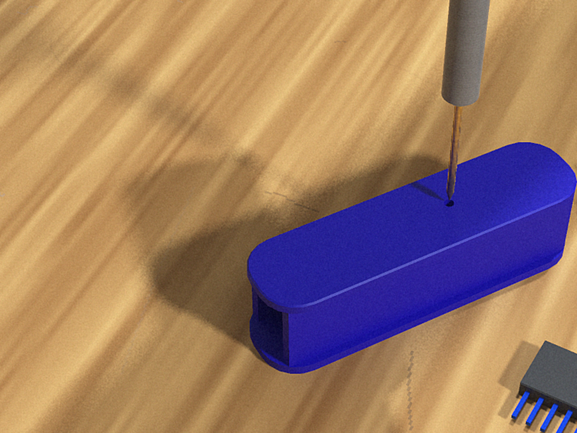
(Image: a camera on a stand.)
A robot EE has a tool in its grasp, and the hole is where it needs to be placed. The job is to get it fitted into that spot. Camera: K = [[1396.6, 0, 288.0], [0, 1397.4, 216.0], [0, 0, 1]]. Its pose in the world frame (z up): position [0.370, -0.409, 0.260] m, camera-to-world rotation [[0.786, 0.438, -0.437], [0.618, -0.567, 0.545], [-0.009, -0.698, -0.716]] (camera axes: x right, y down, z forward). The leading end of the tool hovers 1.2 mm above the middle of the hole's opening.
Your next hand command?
It's lined up and straight, so push it straight in.

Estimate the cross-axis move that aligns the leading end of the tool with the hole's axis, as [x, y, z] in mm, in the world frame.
[0.0, 0.0, 0.0]

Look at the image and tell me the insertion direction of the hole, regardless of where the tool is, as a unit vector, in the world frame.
[0.00, 0.00, -1.00]

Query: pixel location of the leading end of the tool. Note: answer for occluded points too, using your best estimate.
(449,199)

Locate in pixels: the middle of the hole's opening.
(449,203)

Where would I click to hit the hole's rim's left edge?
(443,202)

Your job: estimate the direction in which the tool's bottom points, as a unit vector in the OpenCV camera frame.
[0.01, 0.70, 0.71]

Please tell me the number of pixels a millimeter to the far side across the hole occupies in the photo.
3.0

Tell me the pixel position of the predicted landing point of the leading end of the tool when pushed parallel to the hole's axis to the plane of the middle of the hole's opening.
(449,203)

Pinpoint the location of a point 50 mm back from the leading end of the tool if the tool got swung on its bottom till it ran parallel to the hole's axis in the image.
(466,32)

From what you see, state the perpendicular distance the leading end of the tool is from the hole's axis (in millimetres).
0.0 mm
